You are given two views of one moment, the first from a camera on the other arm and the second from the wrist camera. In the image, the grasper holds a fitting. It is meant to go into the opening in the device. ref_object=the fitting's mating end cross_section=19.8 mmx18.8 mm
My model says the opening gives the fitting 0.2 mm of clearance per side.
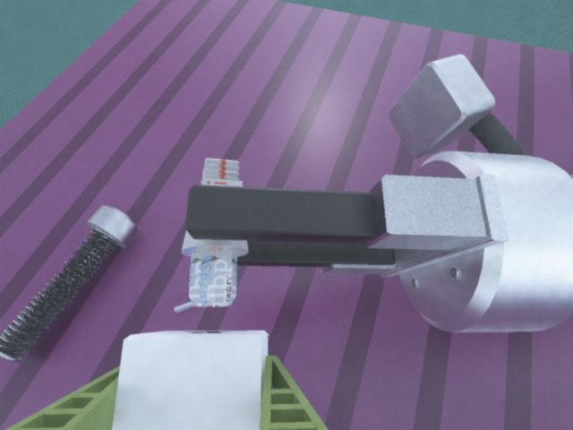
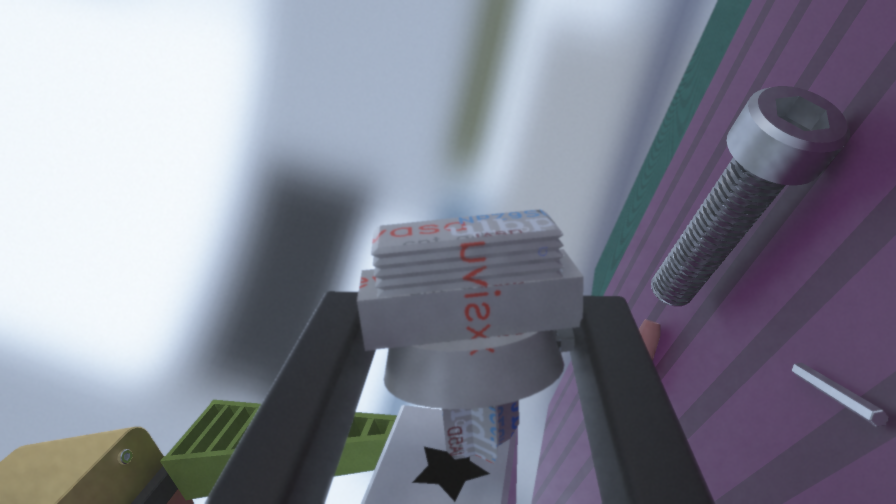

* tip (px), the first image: (213, 306)
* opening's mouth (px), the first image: (208, 332)
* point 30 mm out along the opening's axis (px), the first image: (213, 254)
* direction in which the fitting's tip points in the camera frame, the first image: [0.02, 0.97, -0.26]
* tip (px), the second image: (479, 442)
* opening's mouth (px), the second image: (449, 468)
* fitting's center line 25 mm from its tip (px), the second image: (473, 359)
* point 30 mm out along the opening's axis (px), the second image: (445, 374)
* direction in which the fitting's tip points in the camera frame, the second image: [0.08, 0.92, 0.40]
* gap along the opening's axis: 9.7 mm
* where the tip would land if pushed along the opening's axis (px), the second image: (479, 471)
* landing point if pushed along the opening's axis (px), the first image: (211, 331)
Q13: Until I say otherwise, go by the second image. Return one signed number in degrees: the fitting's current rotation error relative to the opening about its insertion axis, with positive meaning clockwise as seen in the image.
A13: -16.7
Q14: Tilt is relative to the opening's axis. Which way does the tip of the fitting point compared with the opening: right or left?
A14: Right
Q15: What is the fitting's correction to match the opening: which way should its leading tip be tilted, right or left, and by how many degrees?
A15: Left, 2.5 degrees
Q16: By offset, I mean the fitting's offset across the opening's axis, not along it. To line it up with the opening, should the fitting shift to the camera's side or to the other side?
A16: the other side
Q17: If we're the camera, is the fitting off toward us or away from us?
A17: toward us
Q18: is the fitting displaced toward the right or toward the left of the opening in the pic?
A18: toward the right
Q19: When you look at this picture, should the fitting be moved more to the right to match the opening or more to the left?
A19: left
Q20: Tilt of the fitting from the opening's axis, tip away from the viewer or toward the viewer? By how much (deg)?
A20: 1.4° toward
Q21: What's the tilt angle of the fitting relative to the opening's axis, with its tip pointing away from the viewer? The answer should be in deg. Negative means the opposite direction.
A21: -1.4
